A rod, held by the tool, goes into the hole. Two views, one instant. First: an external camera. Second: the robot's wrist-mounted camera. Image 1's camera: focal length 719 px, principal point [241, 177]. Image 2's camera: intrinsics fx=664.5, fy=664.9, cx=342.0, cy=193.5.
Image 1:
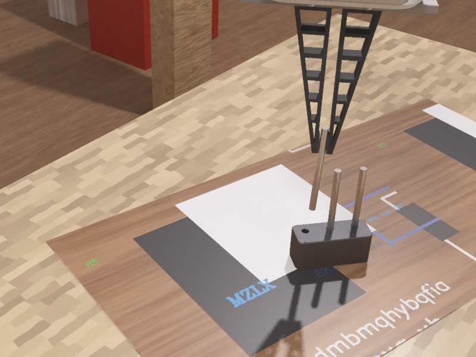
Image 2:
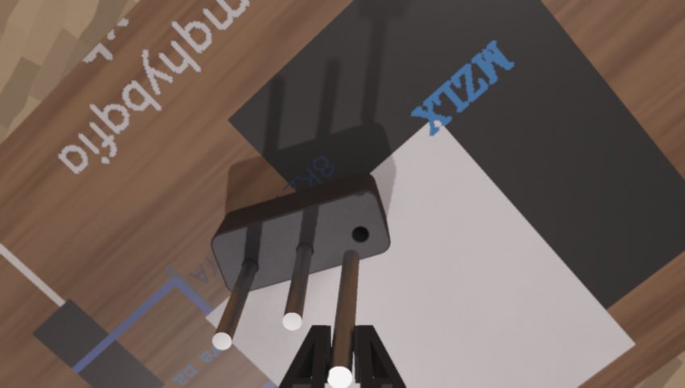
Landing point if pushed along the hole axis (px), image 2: [351, 234]

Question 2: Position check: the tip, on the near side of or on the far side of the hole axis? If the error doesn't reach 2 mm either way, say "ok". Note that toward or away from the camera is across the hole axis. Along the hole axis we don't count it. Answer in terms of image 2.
ok
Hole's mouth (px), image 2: [360, 234]
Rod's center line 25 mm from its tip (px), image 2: [348, 290]

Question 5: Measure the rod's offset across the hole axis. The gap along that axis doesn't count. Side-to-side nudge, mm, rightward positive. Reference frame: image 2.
3 mm
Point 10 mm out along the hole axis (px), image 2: [361, 244]

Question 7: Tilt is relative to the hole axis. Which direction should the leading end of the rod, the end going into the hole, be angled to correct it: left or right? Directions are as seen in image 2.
left

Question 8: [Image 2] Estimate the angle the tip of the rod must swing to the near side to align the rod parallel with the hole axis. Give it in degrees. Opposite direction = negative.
0
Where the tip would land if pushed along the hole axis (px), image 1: [309, 231]
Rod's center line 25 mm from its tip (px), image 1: [316, 180]
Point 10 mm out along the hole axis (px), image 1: [306, 220]
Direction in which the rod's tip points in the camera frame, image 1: [-0.08, 0.83, 0.55]
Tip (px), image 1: [312, 208]
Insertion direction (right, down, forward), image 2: [0.01, -0.27, 0.96]
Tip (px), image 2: [351, 257]
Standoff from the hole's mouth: 21 mm
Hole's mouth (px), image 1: [305, 230]
